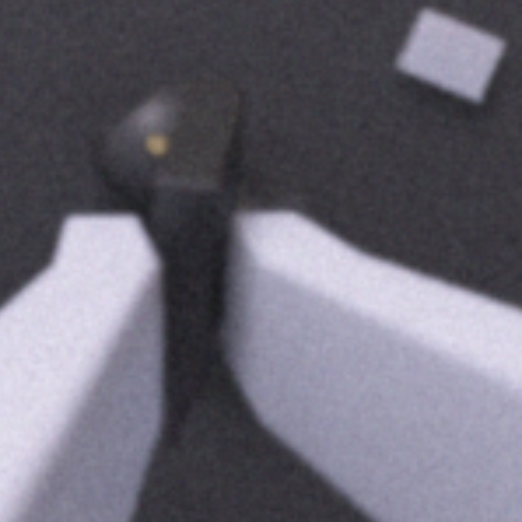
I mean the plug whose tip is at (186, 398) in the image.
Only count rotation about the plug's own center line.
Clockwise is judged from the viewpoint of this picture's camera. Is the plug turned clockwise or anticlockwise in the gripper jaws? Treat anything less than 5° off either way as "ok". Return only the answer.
clockwise

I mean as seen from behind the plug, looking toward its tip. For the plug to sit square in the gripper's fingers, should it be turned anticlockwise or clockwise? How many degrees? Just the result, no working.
16.5° anticlockwise

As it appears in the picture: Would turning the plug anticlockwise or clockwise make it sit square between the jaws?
anticlockwise

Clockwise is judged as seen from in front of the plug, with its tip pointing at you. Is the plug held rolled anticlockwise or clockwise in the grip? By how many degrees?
16.5° anticlockwise

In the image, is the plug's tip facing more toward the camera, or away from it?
away
